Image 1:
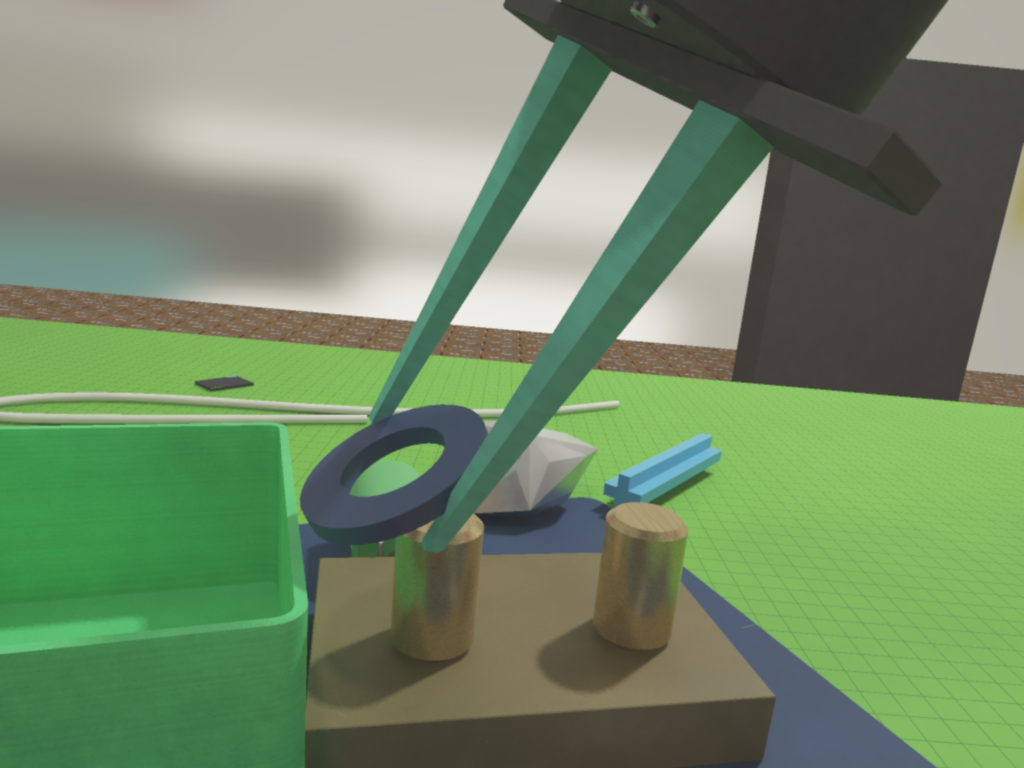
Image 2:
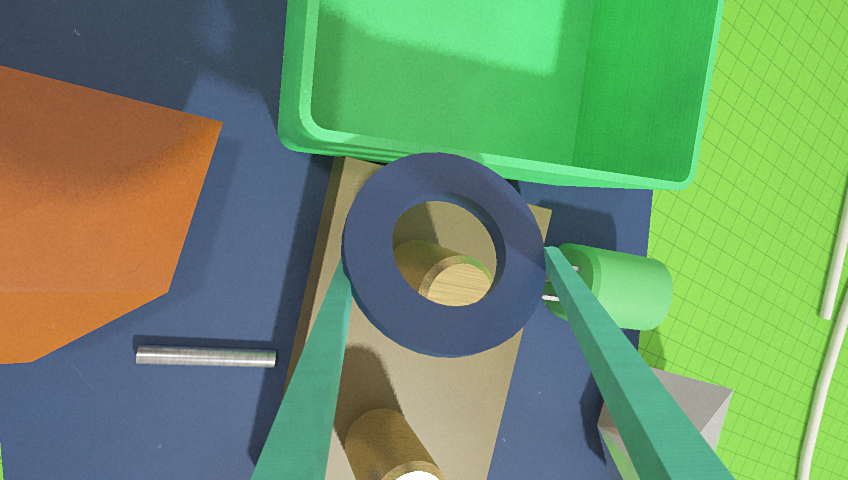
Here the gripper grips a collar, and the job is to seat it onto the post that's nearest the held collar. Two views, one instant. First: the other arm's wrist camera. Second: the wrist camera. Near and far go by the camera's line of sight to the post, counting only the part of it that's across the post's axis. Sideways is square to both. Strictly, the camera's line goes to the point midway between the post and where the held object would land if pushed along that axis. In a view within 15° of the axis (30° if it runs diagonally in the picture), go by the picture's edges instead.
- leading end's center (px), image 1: x=401, y=476
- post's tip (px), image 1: x=440, y=518
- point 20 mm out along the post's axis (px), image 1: x=445, y=448
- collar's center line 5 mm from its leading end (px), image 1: x=392, y=460
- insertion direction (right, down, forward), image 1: [-0.09, 0.96, 0.25]
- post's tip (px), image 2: x=460, y=298
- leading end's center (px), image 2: x=443, y=254
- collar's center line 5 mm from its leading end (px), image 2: x=450, y=246
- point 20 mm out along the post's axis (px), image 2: x=495, y=318
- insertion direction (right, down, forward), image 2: [-0.35, -0.13, 0.93]
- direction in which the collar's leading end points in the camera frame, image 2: [-0.28, 0.33, 0.90]
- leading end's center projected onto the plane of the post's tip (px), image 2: x=415, y=243
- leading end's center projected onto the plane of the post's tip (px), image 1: x=397, y=548
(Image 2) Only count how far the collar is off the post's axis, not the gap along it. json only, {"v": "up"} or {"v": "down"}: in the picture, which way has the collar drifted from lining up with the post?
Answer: {"v": "up"}
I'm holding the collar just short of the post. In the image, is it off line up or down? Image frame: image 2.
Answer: up
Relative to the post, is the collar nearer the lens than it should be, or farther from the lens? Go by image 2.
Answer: Nearer
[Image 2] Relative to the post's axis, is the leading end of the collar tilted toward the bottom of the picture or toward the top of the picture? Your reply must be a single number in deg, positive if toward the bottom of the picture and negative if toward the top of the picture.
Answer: 23
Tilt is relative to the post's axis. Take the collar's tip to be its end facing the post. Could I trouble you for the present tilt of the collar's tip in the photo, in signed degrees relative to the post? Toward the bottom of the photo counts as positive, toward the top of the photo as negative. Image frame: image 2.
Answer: +23°
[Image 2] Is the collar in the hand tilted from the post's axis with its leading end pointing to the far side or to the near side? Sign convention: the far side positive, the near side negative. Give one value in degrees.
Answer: 15
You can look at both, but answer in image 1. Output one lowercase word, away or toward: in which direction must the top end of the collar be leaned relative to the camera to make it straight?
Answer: away
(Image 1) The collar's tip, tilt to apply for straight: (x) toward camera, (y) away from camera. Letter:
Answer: x
